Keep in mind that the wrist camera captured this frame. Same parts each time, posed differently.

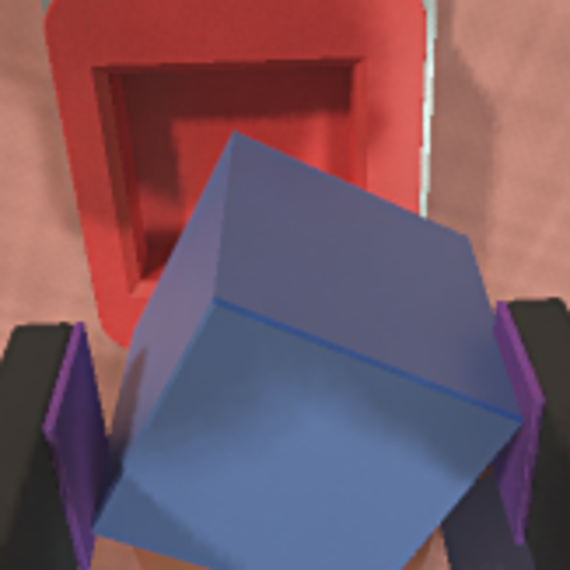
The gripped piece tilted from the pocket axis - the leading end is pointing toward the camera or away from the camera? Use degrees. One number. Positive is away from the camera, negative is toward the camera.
-1

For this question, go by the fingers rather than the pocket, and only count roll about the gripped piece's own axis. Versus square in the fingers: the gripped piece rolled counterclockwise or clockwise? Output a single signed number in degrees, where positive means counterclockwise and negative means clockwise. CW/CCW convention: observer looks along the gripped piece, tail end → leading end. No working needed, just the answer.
-29

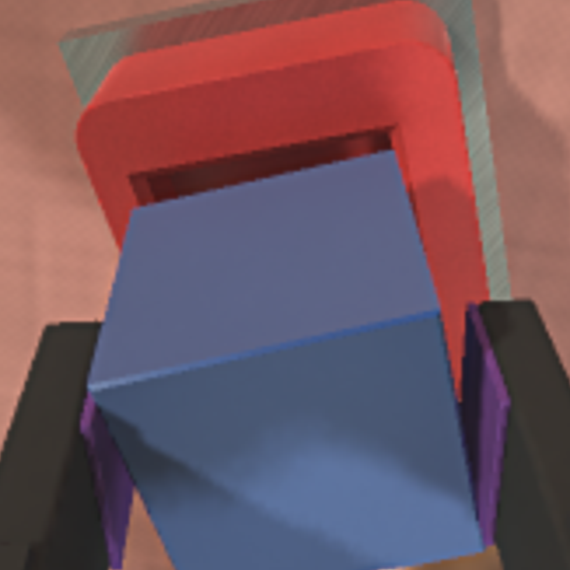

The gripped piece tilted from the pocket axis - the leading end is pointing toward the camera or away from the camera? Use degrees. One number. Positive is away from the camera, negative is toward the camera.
2

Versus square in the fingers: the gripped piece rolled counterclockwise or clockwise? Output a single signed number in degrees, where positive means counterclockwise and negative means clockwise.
11

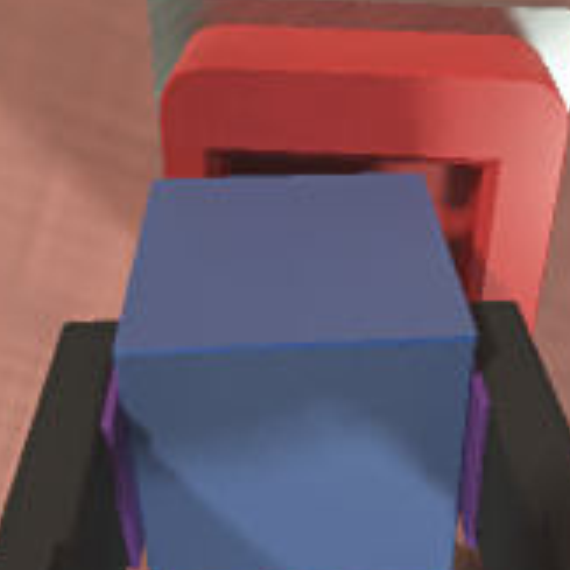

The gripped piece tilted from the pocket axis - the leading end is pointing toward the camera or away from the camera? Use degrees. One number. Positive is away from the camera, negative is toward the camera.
0

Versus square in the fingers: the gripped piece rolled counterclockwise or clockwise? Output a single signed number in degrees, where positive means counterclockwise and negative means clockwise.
-1

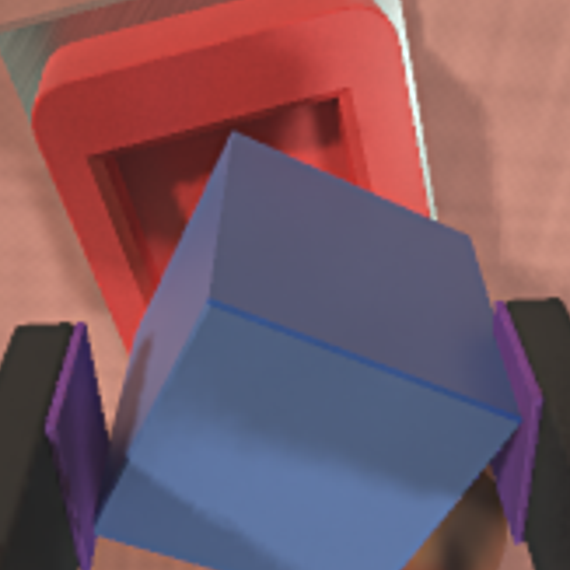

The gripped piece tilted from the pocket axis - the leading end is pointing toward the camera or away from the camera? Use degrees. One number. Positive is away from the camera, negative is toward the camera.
0

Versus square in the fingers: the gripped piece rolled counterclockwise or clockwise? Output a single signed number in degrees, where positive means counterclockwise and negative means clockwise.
-28

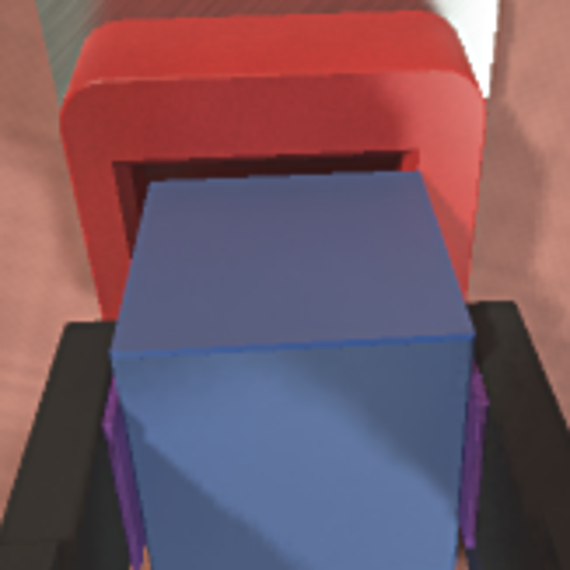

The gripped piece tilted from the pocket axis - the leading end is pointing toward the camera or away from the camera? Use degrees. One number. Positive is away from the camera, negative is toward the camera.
7

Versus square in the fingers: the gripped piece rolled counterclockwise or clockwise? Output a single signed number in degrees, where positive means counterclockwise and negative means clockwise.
0

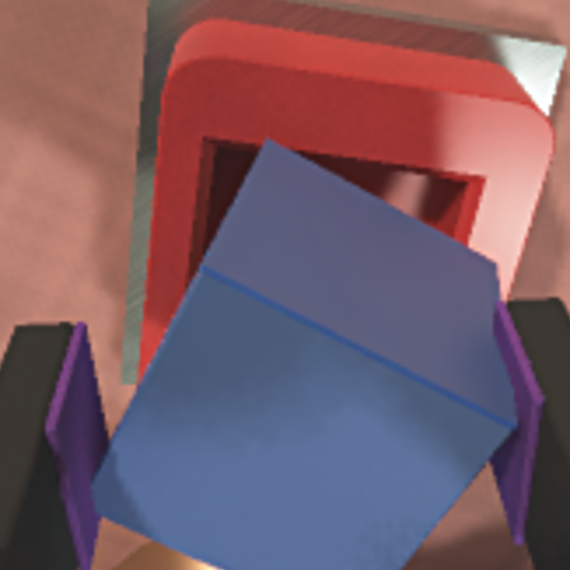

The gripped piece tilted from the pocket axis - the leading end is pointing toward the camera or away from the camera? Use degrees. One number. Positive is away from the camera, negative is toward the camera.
3

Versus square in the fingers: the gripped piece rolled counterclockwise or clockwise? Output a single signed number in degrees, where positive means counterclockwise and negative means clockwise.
-29

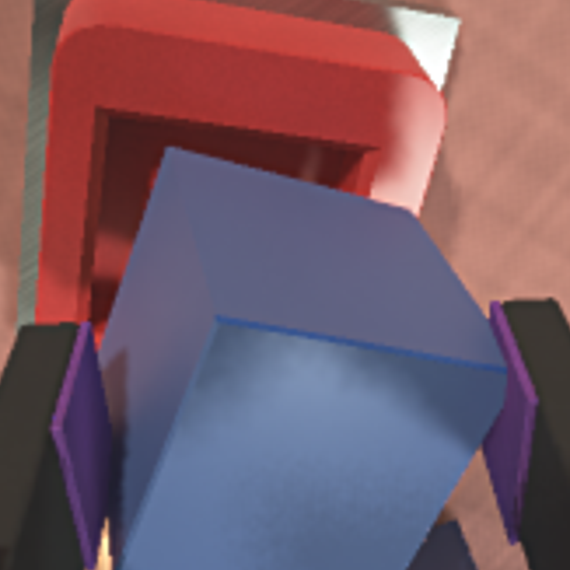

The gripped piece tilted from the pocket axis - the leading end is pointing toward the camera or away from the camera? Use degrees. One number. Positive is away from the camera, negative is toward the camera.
-1

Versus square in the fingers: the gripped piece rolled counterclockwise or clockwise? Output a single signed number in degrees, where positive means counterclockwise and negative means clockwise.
-24

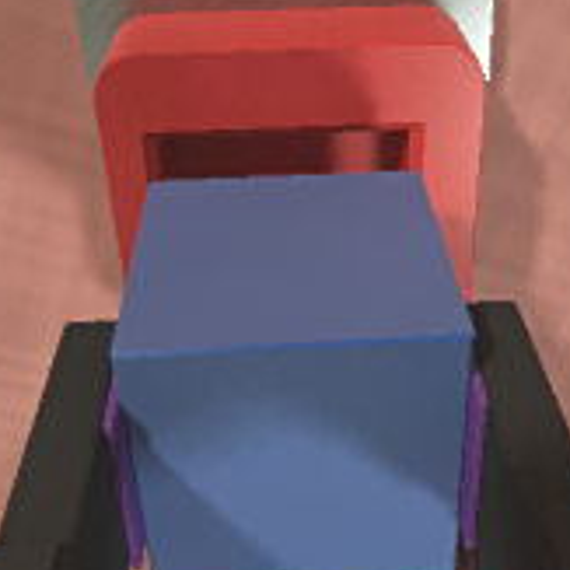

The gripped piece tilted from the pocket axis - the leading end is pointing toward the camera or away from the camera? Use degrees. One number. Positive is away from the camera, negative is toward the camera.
0

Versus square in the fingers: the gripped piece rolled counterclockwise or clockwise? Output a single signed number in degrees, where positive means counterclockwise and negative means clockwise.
0
